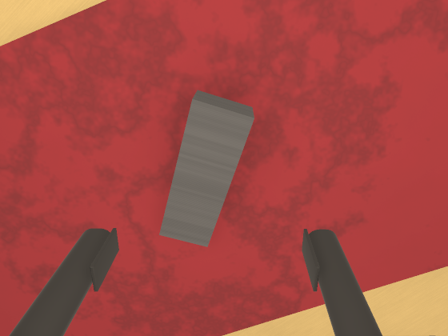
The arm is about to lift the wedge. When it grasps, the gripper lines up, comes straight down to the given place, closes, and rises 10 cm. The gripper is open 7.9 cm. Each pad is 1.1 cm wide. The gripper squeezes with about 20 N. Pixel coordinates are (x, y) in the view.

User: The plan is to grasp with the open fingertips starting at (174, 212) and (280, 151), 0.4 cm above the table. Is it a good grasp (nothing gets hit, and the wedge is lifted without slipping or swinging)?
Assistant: No
